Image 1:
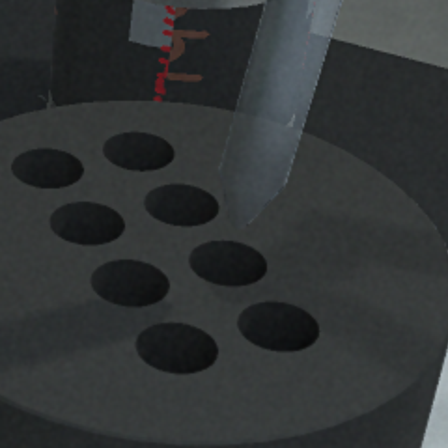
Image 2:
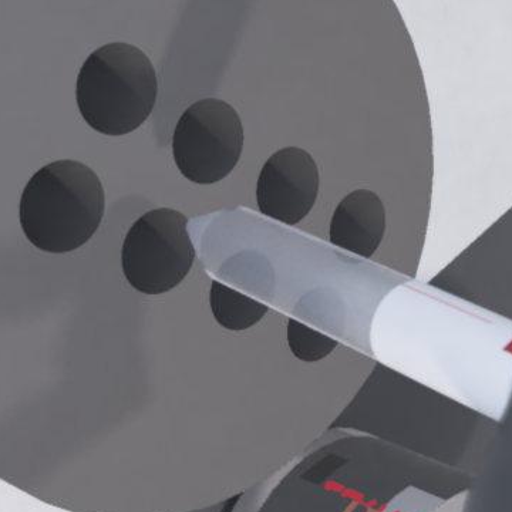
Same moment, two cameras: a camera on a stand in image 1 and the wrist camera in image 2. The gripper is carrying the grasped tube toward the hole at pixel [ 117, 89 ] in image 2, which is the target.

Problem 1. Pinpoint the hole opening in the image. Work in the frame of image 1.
(176, 347)
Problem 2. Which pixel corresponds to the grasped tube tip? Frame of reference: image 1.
(238, 223)
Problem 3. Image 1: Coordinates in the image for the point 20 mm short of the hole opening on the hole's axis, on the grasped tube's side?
(189, 260)
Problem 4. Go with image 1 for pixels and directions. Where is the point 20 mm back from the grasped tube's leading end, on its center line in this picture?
(264, 133)
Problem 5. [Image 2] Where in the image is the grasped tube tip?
(194, 226)
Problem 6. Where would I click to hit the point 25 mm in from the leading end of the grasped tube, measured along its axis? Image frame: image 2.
(289, 270)
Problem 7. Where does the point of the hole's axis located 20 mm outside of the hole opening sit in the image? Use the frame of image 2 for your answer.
(196, 106)
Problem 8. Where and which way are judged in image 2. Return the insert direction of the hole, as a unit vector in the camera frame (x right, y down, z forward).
[-0.79, -0.20, 0.57]
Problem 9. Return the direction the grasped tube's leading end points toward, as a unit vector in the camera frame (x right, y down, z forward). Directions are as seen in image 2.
[-0.74, -0.27, 0.62]
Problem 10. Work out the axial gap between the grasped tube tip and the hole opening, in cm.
1.6 cm
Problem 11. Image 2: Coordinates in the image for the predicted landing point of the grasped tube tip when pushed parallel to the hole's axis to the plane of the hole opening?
(131, 207)
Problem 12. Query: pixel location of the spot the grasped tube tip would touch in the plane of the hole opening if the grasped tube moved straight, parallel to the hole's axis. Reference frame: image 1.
(226, 293)
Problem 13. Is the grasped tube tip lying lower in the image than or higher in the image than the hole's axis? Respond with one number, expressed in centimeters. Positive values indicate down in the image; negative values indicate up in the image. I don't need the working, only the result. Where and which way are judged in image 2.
1.8
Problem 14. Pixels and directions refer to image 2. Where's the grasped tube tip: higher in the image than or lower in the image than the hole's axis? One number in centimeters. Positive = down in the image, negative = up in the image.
1.8
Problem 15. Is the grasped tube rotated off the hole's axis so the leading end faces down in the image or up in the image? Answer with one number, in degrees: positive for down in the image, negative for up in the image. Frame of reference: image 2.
-4.7
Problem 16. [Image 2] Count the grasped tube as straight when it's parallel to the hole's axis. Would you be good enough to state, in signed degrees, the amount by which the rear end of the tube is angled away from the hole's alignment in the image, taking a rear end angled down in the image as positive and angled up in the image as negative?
+4.7°
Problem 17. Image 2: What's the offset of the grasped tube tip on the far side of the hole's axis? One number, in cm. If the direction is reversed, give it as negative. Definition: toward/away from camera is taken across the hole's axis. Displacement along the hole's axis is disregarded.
0.8
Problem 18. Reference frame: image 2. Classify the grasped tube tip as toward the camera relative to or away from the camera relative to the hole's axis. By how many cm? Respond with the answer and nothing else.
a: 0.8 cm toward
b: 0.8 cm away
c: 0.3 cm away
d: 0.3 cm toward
b
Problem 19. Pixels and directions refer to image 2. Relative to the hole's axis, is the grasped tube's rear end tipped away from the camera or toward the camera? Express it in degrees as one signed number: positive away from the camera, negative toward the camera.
-3.4
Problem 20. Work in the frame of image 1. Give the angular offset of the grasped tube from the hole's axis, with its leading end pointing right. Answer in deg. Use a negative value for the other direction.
-5.7
